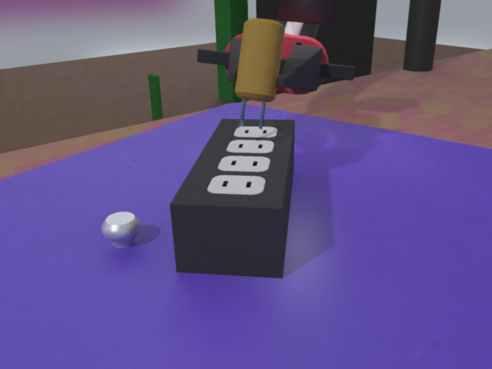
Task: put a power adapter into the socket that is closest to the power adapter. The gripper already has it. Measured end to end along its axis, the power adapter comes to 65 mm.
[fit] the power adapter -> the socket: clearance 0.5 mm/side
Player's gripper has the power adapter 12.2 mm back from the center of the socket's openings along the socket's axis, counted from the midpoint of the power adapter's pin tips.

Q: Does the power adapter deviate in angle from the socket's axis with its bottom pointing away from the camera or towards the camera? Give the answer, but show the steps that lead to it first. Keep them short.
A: If it were straight, the power adapter would be seen about 72° from end-on
It's seen about 92° from end-on
Its back end leans 92 - 72 = 20° away from the camera, so its bottom points towards the camera
Final answer: Towards
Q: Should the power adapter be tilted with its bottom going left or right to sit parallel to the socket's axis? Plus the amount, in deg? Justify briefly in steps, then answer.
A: Bottom at (250, 127)
50 mm back along its center line: (261, 48)
If it were straight, that would be at (249, 46)
The difference has a component of 13.1 px right
At about 1.65 px/mm, that's 13.1 / 1.65 = 7.9 mm
Its back end leans asin(7.9 / 50) = 9° that way, so its bottom points left
Final answer: Right, 9 degrees
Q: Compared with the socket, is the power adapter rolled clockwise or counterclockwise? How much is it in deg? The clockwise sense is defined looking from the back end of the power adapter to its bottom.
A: Clockwise, 2 degrees
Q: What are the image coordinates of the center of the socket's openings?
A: (250, 146)
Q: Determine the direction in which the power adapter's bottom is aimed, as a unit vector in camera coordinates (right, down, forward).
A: [-0.14, 0.99, 0.09]
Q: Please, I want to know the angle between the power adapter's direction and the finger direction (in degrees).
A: 74 degrees
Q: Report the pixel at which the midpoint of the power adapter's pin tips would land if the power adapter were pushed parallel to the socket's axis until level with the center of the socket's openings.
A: (250, 146)
